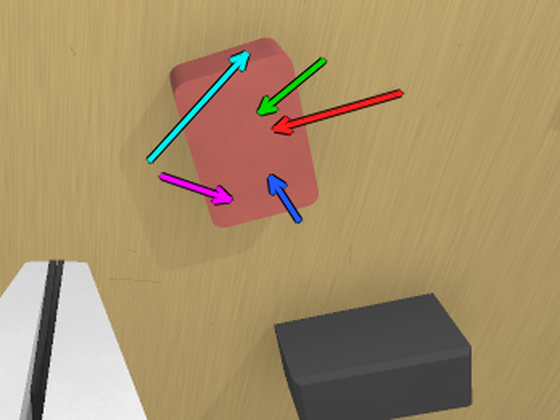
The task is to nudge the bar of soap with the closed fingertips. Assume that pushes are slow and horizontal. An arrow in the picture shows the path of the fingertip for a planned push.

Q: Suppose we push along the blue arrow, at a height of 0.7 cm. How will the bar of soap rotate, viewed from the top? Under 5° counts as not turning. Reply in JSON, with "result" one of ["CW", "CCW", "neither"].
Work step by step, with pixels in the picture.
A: The push goes from [298, 220] to [271, 178].
In the picture, it goes mostly up.
The center of mass is at [244, 136]. Projected to the push's height, it's at [241, 131].
The push's line passes through the center of mass.
Pushing up, through the center of mass, slides it with almost no turn.
Answer: {"result": "neither"}
